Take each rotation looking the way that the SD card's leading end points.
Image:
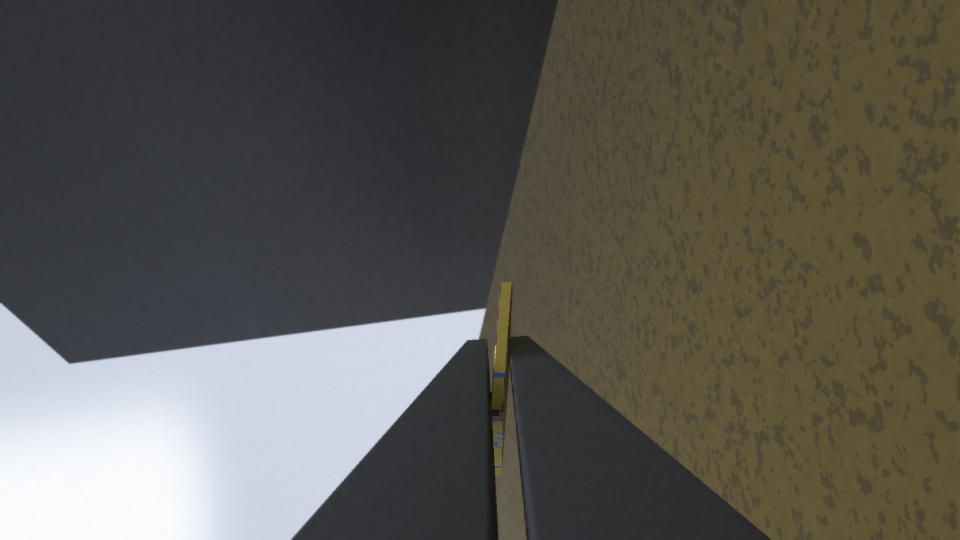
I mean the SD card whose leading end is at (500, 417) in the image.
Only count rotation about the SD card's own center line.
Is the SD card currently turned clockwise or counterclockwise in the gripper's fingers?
Clockwise
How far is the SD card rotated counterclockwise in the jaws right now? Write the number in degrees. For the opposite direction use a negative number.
-8
